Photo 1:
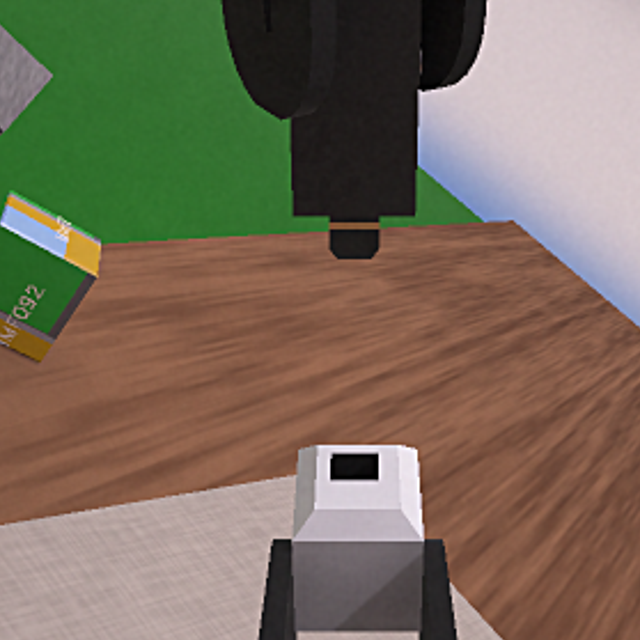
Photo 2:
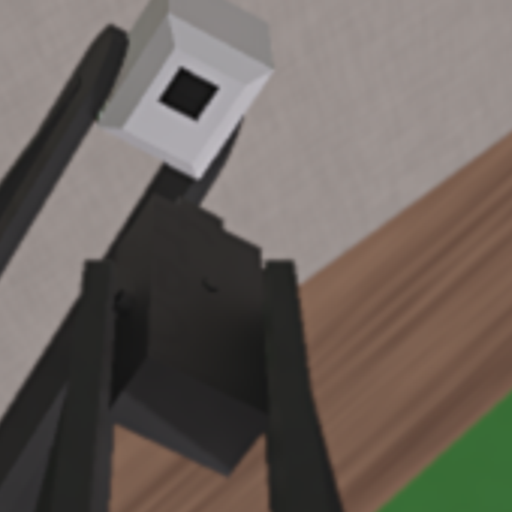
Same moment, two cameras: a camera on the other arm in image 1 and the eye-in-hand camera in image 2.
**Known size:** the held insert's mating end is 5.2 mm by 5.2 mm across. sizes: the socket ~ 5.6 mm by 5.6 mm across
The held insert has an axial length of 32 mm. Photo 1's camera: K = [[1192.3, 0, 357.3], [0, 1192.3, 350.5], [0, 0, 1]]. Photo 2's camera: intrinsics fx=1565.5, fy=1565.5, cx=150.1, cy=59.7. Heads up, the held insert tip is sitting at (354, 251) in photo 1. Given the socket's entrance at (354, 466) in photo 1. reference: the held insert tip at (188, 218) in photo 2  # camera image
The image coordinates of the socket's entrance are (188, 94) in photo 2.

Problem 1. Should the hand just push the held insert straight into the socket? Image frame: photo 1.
Yes. It's lined up and straight, so push it straight in.
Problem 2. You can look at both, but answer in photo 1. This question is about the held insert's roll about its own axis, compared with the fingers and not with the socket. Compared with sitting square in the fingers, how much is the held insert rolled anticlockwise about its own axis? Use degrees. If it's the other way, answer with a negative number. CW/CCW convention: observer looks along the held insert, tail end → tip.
-31
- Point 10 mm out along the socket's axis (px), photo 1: (354, 395)
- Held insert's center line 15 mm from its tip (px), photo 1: (354, 114)
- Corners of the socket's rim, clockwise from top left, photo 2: (180, 65), (221, 87), (196, 122), (156, 101)
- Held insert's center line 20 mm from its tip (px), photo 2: (188, 333)
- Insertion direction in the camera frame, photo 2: [0.02, -0.43, 0.90]
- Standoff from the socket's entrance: 28.1 mm
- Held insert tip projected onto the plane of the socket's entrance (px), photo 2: (189, 94)
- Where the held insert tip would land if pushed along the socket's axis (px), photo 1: (354, 466)
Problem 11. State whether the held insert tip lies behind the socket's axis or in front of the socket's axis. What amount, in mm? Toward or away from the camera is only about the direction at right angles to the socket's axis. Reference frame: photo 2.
0.0 mm
